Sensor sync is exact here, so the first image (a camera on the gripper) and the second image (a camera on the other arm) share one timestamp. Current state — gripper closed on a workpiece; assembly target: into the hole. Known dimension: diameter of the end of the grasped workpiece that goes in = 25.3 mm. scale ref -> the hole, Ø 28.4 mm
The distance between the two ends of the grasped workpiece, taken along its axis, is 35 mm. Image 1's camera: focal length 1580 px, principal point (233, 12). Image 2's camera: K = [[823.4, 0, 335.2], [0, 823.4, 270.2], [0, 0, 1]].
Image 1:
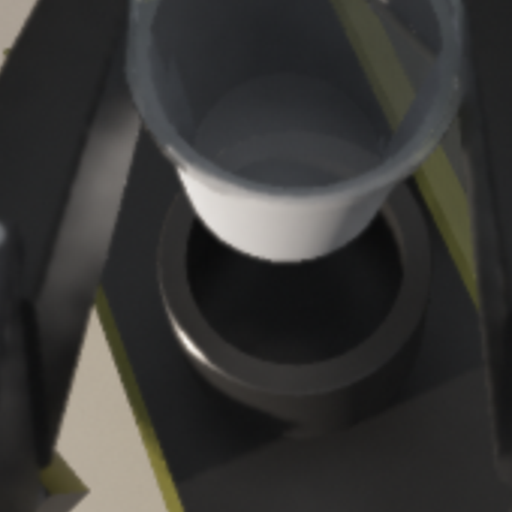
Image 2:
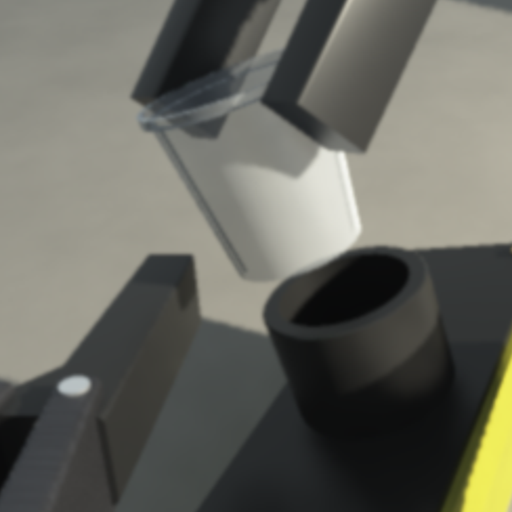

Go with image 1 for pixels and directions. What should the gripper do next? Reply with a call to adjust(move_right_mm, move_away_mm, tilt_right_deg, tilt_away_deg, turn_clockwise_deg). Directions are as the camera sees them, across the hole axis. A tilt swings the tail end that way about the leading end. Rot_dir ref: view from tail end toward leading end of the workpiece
adjust(0.0, -7.6, -4, 0, 0)
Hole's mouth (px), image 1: (294, 256)
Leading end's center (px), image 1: (286, 162)
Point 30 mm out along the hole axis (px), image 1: (287, 172)
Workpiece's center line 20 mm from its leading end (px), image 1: (291, 97)
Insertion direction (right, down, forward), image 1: [0.06, 0.45, 0.89]
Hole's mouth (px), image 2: (343, 288)
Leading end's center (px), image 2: (298, 248)
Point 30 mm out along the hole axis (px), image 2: (298, 155)
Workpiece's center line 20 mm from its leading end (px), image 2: (261, 154)
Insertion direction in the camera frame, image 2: [0.29, 0.85, 0.44]
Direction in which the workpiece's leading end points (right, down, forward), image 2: [0.33, 0.86, 0.39]
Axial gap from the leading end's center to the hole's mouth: 13.8 mm
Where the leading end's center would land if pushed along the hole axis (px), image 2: (319, 307)
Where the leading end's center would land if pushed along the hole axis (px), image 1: (289, 201)
